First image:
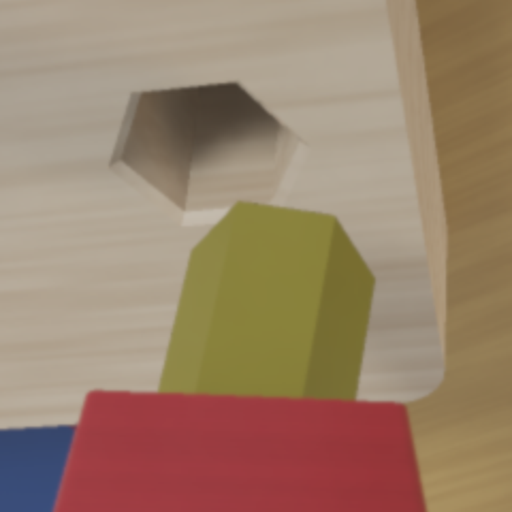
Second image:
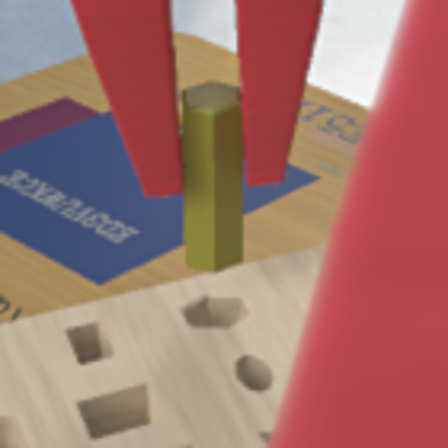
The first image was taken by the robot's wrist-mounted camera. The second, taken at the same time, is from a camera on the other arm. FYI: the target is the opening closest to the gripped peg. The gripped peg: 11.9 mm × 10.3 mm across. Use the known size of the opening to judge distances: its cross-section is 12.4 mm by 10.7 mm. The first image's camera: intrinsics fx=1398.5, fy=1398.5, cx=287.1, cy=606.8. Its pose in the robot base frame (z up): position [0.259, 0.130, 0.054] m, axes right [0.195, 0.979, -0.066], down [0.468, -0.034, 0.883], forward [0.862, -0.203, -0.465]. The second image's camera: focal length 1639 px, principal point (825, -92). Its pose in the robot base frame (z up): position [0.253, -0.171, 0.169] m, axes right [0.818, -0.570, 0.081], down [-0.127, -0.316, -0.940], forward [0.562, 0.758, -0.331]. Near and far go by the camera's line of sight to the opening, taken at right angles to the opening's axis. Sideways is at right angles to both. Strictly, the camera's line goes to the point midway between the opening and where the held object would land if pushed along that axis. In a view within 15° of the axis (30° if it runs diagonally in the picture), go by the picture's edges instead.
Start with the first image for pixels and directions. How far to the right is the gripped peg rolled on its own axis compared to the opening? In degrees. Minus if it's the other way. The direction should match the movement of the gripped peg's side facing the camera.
14
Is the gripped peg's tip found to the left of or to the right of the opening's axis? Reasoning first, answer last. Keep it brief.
Tip at (284, 257), opening at (207, 158)
Gap along the axis ≈ 8.1 mm
Pushed straight in, it lands at (292, 164)
Its miss has a component of 85.0 px to the right
Scale that way ≈ 15.12 px/mm
Offset = 85.0 / 15.12 = 5.6 mm
So: right
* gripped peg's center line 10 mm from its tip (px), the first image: (259, 385)
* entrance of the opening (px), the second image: (217, 309)
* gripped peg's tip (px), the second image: (214, 257)
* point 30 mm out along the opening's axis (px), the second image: (210, 169)
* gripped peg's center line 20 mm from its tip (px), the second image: (212, 169)
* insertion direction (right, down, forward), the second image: [-0.08, 0.94, 0.33]
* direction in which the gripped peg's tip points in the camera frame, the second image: [-0.14, 0.91, 0.40]
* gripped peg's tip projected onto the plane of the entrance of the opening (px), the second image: (215, 293)
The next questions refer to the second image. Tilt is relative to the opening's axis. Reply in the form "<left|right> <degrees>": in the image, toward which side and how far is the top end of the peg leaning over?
right 2
